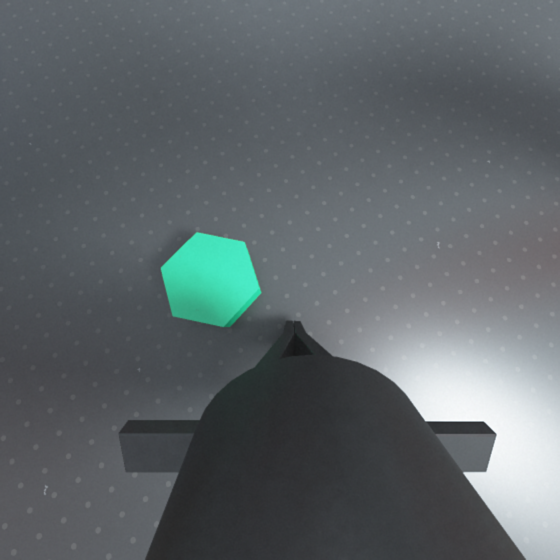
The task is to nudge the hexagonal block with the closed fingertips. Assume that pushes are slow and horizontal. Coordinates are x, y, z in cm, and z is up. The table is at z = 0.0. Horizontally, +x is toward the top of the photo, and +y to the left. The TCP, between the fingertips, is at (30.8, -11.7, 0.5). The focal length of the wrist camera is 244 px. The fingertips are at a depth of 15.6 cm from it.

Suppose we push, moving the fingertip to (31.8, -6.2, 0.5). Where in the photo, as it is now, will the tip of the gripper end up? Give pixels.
(207, 317)

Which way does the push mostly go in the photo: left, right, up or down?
left

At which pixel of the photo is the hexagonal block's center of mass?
(213, 281)

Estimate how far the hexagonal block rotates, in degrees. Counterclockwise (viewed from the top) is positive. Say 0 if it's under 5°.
-33

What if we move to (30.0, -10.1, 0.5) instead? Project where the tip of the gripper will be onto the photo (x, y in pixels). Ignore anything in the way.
(267, 345)

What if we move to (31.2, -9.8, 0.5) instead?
(263, 327)

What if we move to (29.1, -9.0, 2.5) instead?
(246, 365)

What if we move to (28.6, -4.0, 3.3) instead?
(144, 378)
